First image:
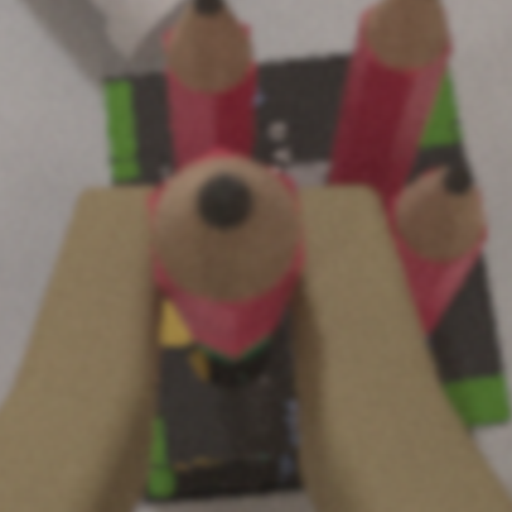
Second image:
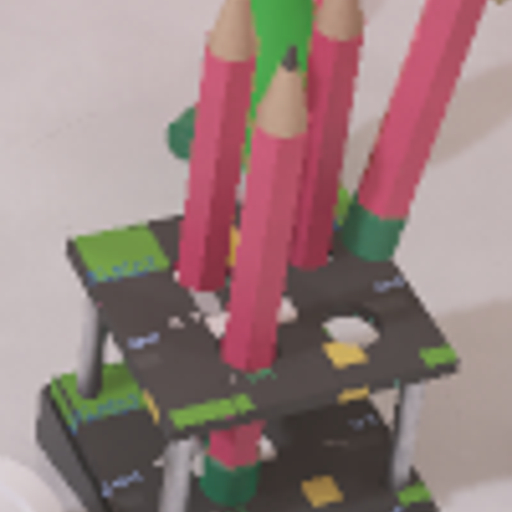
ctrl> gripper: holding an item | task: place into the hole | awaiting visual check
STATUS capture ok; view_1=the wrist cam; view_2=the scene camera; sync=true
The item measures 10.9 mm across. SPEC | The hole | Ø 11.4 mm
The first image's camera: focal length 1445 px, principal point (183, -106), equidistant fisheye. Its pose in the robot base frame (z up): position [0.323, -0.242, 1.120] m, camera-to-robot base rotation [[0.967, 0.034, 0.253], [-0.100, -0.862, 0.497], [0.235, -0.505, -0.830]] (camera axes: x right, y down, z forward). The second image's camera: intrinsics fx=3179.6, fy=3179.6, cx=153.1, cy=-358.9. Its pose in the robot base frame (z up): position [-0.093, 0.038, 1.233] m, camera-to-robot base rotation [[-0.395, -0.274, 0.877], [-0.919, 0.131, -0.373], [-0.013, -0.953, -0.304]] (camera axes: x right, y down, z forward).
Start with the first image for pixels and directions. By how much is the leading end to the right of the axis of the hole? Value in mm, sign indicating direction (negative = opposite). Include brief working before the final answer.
Leading end at (230, 318), hole at (230, 349)
Gap along the axis ≈ 20.0 mm
Pushed straight in, it lands at (229, 349)
Its miss has a component of 0.5 px left
Scale that way ≈ 7.27 px/mm
Offset = 0.5 / 7.27 = 0.1 mm
Answer: -0.1
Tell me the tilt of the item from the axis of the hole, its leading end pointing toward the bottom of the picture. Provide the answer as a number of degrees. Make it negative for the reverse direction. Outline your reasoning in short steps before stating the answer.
Leading end at (230, 318)
50 mm back along its center line: (228, 284)
If it were straight, that would be at (232, 199)
The difference has a component of 83.2 px toward the bottom of the picture
At about 10.32 px/mm, that's 83.2 / 10.32 = 8.1 mm
Its rear end leans asin(8.1 / 50) = 9° that way, so its leading end points toward the top of the picture
Answer: -9
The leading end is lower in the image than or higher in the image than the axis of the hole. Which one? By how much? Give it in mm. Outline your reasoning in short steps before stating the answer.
Leading end at (230, 318), hole at (230, 349)
Gap along the axis ≈ 20.0 mm
Pushed straight in, it lands at (229, 349)
Its miss has a component of 0.0 px toward the bottom of the picture
Scale that way ≈ 6.94 px/mm
Offset = 0.0 / 6.94 = 0.0 mm
Answer: 0.0 mm
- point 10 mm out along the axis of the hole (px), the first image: (230, 334)
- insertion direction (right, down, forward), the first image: [0.03, 0.50, 0.87]
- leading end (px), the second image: (366, 244)
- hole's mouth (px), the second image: (352, 324)
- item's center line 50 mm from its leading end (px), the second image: (445, 31)
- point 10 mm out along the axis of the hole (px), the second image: (359, 284)
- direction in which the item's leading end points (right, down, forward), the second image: [-0.25, 0.84, 0.48]
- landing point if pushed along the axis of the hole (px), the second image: (352, 324)
